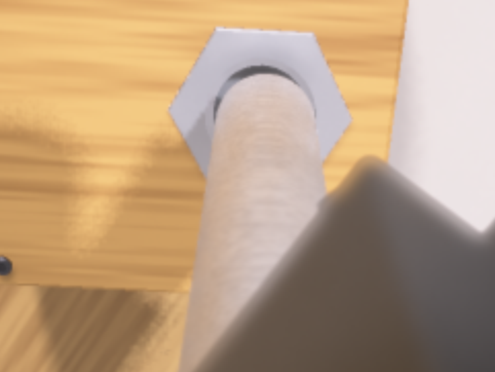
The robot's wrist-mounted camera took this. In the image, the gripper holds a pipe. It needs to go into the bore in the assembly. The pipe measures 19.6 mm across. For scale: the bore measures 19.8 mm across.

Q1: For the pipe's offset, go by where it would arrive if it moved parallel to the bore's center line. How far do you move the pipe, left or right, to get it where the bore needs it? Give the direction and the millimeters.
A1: 1.1 mm left
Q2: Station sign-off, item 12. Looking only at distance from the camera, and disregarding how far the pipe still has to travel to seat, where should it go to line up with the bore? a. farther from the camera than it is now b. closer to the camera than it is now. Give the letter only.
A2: a
